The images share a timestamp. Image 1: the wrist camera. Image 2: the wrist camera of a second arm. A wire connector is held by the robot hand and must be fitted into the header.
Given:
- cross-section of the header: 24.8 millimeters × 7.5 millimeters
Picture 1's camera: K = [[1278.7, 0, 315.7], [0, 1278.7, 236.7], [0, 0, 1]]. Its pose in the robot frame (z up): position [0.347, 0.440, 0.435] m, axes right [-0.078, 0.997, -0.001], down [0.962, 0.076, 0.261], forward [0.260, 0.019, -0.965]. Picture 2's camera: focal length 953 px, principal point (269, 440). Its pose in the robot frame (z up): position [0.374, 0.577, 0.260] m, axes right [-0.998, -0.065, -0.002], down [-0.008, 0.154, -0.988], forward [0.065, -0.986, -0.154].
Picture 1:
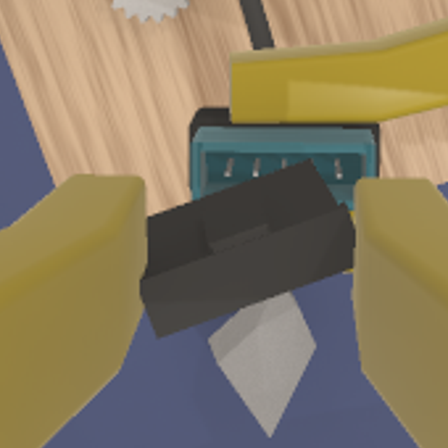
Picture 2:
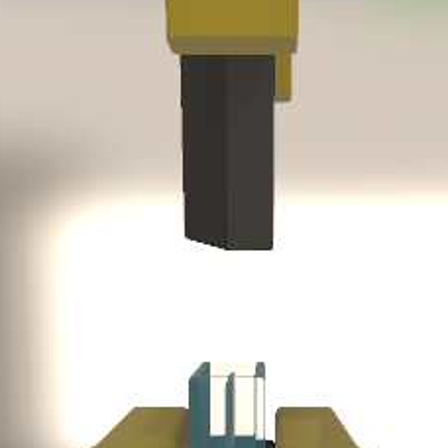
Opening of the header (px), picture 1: (283, 177)
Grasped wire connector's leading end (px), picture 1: (234, 210)
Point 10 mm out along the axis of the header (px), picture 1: (282, 192)
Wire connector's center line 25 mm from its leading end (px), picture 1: (248, 261)
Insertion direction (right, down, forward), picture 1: [-0.01, -0.26, 0.97]
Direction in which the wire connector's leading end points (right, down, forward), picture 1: [-0.13, -0.26, 0.96]
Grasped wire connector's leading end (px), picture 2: (226, 244)
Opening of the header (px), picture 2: (230, 368)
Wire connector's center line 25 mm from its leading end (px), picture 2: (224, 66)
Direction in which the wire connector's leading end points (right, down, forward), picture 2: [0.00, 0.96, 0.28]
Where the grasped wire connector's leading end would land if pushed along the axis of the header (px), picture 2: (227, 364)
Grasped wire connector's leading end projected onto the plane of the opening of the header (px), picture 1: (240, 181)

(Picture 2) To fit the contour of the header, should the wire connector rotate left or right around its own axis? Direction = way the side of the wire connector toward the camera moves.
Left

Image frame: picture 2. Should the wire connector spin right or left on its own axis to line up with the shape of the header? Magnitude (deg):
Left, 19 degrees

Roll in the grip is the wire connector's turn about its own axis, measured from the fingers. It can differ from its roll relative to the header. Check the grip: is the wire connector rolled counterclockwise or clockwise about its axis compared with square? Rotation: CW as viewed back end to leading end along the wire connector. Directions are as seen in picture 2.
Counterclockwise

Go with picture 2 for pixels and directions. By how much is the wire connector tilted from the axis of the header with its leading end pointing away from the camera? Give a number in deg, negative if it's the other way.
7

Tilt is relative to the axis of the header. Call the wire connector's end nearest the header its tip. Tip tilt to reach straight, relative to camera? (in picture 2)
7° toward the camera.

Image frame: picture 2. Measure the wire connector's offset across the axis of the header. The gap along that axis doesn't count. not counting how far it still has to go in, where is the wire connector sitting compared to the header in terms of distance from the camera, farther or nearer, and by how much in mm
farther, 6.4 mm

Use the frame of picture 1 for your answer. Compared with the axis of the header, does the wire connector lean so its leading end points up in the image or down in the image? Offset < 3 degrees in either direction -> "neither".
neither

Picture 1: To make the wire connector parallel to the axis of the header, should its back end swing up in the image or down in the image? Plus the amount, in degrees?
0 degrees

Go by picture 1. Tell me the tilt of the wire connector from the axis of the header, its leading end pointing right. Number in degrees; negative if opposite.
-7
